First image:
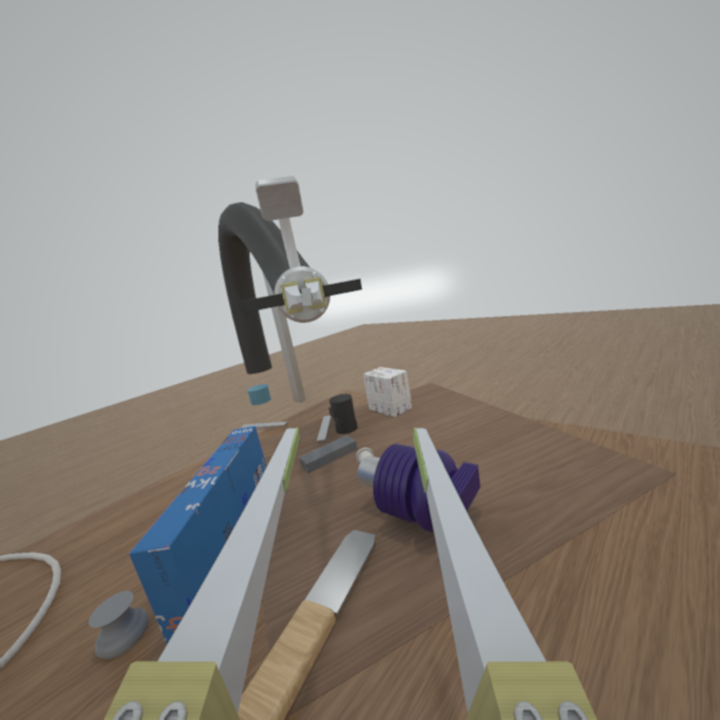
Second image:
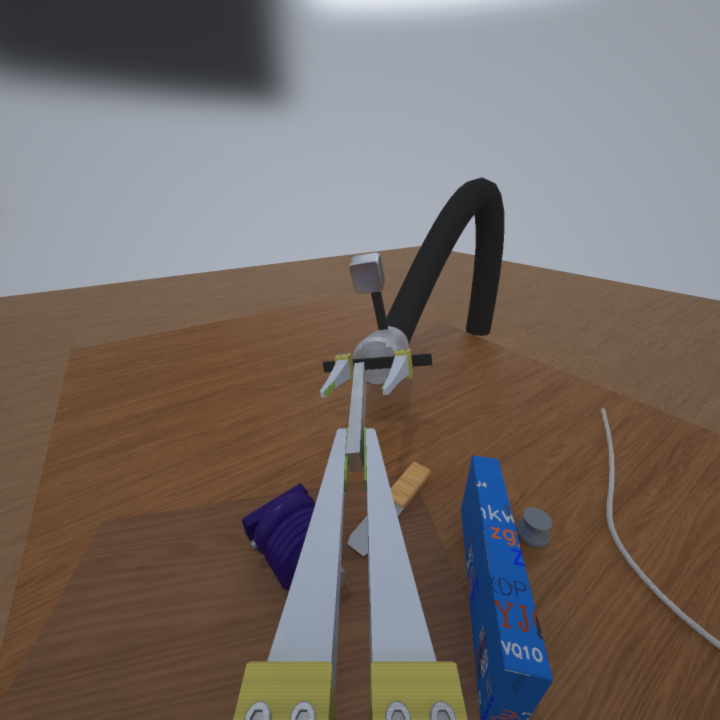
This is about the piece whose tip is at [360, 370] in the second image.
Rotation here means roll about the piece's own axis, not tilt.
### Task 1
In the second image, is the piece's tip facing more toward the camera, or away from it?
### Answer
away
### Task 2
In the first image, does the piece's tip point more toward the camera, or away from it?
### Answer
toward
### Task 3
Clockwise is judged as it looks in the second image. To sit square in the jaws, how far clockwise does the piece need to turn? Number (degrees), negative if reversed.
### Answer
9
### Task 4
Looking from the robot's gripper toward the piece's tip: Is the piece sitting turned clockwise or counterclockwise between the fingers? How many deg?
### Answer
counterclockwise, 9 degrees
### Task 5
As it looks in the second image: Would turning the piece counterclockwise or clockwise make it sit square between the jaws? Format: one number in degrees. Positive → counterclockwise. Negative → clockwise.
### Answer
-9
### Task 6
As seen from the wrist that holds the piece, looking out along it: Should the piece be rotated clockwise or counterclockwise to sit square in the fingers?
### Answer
clockwise
